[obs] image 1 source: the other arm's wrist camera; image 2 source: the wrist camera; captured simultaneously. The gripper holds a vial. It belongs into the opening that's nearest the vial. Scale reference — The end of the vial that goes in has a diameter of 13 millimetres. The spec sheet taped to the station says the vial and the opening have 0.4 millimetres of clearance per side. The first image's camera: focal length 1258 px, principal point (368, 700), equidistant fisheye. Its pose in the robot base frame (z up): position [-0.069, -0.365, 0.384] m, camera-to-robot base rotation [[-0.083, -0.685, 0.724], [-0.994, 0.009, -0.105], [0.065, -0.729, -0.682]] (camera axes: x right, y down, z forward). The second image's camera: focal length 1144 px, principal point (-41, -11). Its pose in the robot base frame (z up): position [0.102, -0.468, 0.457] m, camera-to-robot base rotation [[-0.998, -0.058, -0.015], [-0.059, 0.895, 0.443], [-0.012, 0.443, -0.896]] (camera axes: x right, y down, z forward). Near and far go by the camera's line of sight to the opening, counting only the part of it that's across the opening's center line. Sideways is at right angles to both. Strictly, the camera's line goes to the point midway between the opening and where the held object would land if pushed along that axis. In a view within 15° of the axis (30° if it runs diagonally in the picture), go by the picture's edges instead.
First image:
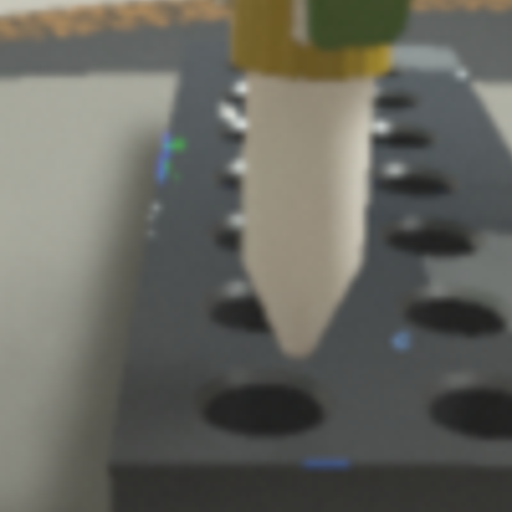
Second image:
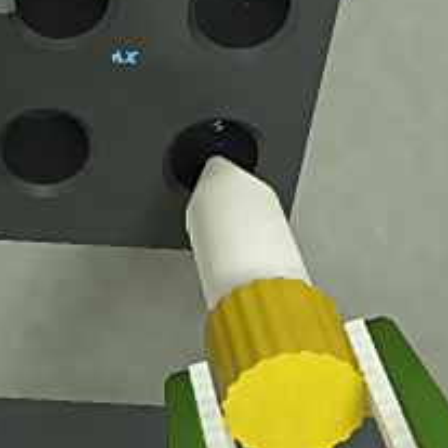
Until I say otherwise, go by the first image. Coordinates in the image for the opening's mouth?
(264, 401)
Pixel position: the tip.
(297, 349)
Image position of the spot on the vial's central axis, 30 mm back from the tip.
(309, 98)
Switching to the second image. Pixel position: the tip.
(216, 165)
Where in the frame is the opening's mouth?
(215, 162)
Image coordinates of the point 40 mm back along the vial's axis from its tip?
(282, 365)
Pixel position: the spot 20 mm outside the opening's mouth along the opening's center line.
(243, 246)
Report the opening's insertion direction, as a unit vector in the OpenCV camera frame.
[0.01, -0.44, 0.90]
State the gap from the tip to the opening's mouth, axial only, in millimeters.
6.0 mm
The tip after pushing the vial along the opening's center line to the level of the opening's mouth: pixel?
(209, 142)
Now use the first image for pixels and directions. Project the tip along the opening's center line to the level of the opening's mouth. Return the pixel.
(295, 394)
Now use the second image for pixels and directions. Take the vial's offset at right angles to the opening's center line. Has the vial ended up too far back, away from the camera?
No
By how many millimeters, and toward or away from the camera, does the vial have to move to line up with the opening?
4.0 mm away from the camera.
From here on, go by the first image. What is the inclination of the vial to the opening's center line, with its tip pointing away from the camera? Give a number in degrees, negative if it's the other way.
0
